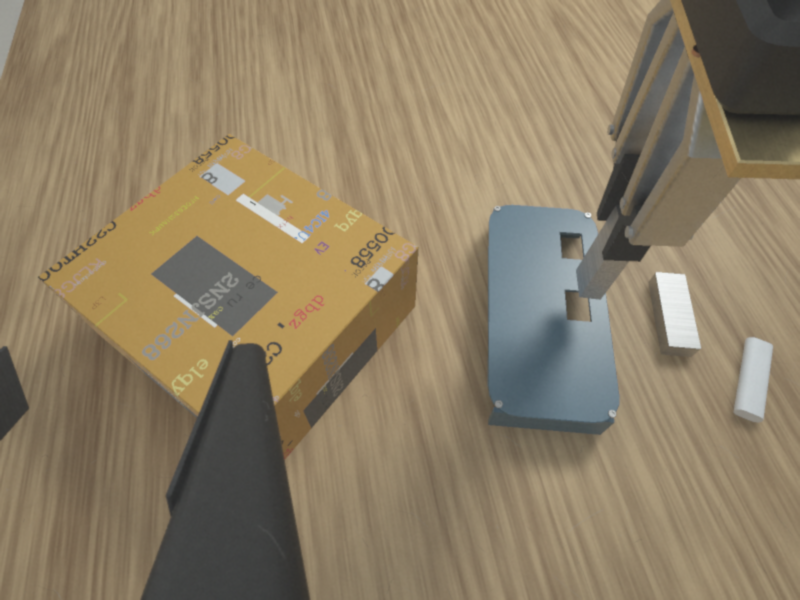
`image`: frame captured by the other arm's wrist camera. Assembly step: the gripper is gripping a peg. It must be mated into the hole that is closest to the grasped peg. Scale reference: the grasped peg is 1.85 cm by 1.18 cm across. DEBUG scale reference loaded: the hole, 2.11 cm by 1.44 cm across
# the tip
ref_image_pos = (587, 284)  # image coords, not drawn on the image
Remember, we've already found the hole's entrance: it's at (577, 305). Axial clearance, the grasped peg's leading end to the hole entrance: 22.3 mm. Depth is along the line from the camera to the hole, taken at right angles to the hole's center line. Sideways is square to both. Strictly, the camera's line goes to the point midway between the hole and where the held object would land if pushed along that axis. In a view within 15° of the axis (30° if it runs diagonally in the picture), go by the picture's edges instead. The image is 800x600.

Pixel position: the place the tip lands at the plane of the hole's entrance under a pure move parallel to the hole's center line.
(576, 305)
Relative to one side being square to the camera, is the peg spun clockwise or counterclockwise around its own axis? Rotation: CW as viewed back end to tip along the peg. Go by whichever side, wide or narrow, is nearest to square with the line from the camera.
counterclockwise
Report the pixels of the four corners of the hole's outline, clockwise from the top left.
(564, 289), (588, 291), (592, 322), (566, 319)
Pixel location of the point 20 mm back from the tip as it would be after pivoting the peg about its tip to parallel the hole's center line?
(599, 263)
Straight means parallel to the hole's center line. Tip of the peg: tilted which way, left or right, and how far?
3° to the left
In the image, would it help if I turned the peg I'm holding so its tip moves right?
Yes
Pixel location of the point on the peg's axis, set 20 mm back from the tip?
(602, 262)
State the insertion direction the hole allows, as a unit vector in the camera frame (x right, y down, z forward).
[-0.01, 0.51, 0.86]
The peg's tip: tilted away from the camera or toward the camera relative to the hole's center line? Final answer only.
toward
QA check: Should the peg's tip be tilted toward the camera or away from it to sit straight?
The tip should be tilted 4° away from the camera.
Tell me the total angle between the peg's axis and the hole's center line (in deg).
5°
